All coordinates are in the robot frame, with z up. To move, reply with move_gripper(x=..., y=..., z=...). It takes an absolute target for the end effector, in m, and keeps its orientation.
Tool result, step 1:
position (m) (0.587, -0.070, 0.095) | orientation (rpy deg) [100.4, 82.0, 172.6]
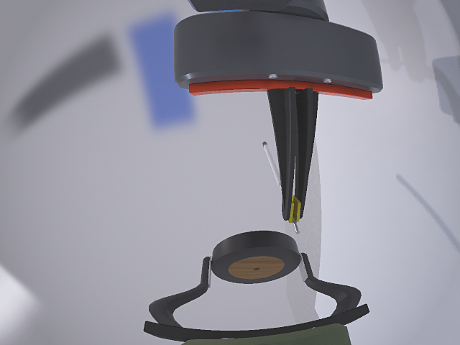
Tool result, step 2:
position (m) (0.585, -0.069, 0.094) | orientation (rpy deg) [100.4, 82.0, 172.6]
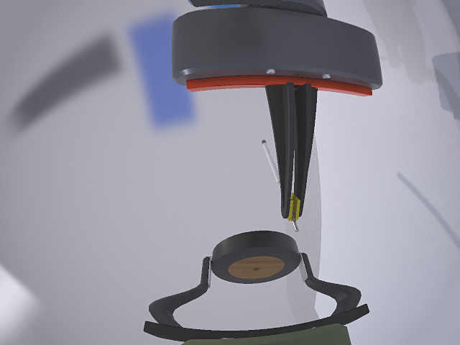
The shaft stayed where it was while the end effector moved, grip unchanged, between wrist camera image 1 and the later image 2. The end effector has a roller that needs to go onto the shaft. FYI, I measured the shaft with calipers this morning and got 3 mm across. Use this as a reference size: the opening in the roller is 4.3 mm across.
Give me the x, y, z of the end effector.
(0.585, -0.069, 0.094)

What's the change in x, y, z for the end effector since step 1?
(-0.002, 0.001, -0.001)

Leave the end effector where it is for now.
move_gripper(x=0.585, y=-0.069, z=0.094)
